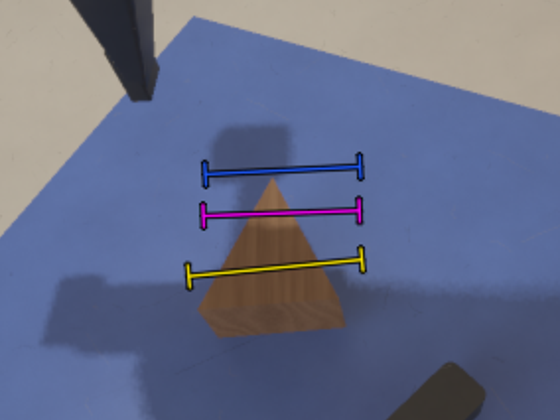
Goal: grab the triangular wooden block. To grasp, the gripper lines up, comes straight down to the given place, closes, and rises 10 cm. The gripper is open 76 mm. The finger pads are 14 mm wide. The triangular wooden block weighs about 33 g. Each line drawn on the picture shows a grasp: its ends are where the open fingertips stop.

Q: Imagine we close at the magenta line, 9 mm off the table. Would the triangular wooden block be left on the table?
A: No.
